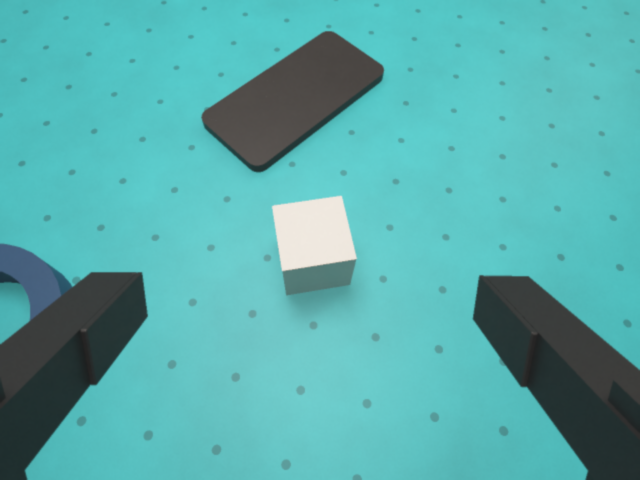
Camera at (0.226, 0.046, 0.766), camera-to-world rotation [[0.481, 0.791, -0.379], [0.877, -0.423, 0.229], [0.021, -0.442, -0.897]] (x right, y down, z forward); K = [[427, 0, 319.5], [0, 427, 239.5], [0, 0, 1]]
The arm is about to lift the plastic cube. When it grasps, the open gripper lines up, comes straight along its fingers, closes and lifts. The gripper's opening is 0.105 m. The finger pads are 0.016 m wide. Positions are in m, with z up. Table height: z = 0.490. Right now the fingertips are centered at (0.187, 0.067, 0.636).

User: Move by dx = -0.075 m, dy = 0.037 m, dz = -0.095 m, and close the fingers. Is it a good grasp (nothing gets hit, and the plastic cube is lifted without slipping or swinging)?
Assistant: No

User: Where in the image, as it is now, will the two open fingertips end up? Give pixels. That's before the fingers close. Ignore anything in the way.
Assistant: (219, 213) and (393, 215)

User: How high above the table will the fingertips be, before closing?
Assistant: 0.051 m

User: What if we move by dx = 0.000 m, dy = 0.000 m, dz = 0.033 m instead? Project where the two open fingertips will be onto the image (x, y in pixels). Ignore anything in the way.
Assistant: (101, 249) and (522, 254)

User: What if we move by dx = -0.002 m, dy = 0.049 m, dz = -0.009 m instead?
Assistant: (282, 238) and (568, 241)
